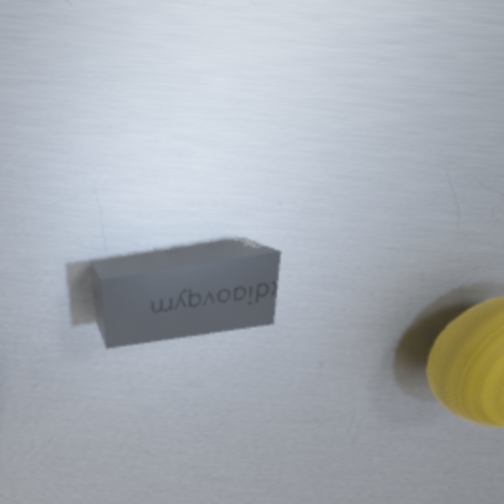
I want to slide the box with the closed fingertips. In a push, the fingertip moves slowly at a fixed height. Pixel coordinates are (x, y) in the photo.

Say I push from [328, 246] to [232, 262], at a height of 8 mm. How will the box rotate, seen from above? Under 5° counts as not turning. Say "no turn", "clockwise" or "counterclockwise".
no turn
